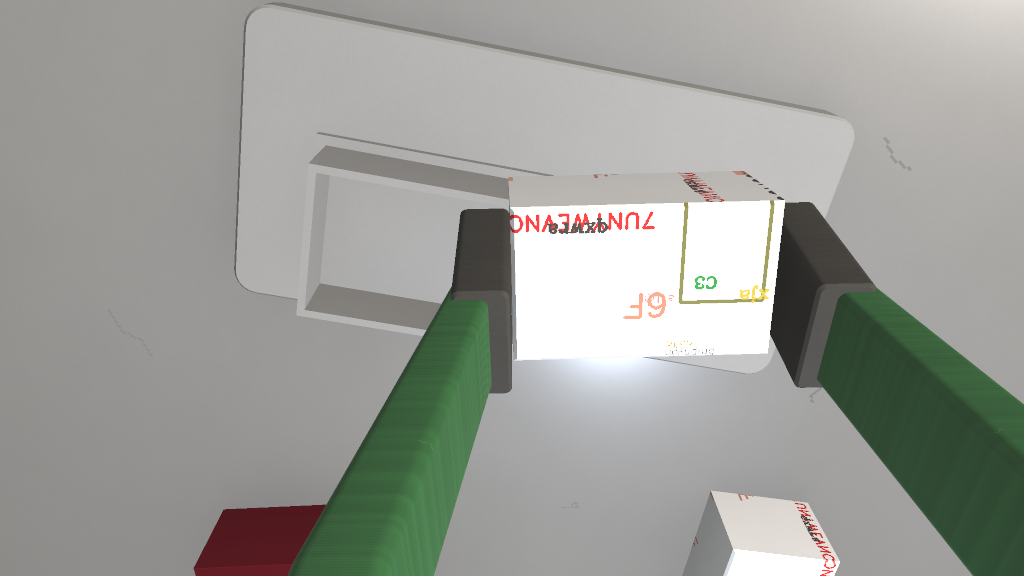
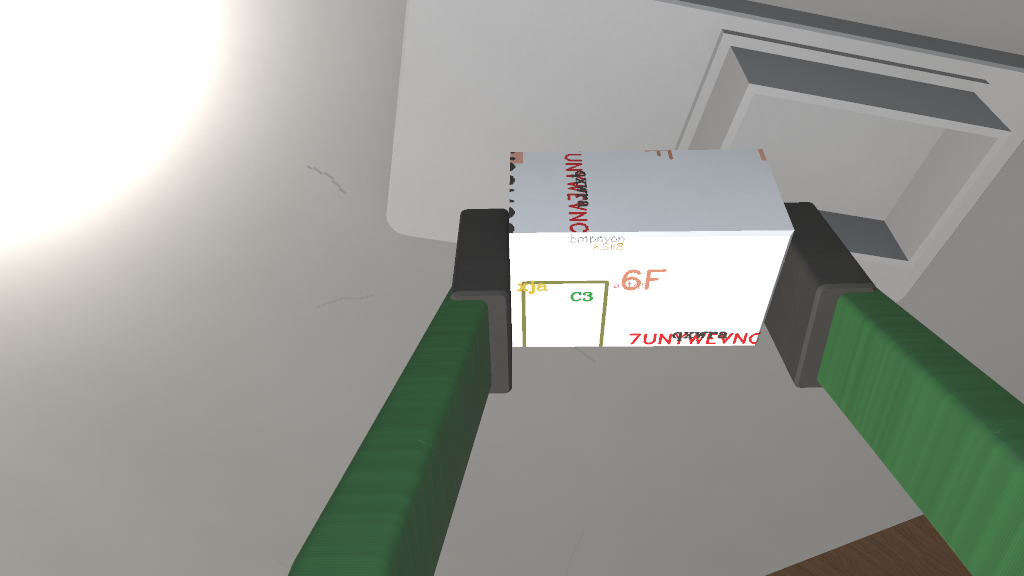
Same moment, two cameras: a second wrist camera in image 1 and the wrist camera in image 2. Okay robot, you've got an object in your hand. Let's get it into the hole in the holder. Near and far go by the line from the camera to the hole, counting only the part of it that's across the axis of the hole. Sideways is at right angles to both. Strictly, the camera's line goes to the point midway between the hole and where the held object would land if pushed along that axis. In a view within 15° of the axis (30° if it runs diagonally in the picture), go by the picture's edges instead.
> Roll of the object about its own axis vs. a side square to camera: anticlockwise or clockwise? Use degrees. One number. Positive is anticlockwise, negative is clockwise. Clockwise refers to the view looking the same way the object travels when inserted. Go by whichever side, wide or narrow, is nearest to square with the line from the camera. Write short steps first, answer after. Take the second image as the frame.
Across its leading end, its midline runs from [515, 210] to [742, 207]
Square to the camera, that would run from [518, 228] to [744, 188]
So it's rolled about 12° clockwise
Answer: -12

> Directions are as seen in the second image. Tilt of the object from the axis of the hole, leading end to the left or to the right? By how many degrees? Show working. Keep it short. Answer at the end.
Leading end at [628, 209]
20 mm back along its center line: [640, 284]
If it were straight, that would be at [642, 280]
The difference has a component of 3.6 px to the left
At about 5.96 px/mm, that's 3.6 / 5.96 = 0.6 mm
Its tail end leans asin(0.6 / 20) = 2° that way, so its leading end points to the right
Answer: right, 2°

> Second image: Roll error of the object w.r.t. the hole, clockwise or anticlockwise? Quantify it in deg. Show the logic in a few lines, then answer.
Across its leading end, its midline runs from [515, 210] to [742, 207]
Matched to the hole, that would run from [517, 191] to [735, 226]
So it's rolled about 12° anticlockwise
Answer: anticlockwise, 12°

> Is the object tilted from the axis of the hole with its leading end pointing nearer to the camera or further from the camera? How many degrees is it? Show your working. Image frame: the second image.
If it were straight, the object would be seen about 37° from end-on
It's seen about 40° from end-on
Its tail end leans 40 - 37 = 3° further from the camera, so its leading end points nearer to the camera
Answer: nearer, 3°
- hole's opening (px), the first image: [426, 264]
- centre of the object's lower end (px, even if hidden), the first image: [623, 242]
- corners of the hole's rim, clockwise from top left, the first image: [316, 172], [554, 215], [525, 346], [304, 309]
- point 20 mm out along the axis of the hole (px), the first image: [414, 308]
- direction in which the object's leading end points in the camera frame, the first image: [-0.02, -0.36, 0.93]
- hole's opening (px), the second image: [838, 184]
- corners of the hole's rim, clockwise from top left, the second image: [754, 93], [998, 138], [908, 261], [693, 227]
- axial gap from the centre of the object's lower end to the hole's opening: 1.0 mm
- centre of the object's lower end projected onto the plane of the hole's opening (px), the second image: [627, 205]
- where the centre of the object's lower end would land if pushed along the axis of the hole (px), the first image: [622, 240]

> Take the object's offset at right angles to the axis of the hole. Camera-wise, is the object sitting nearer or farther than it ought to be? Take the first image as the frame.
nearer

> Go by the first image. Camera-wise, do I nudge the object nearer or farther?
farther
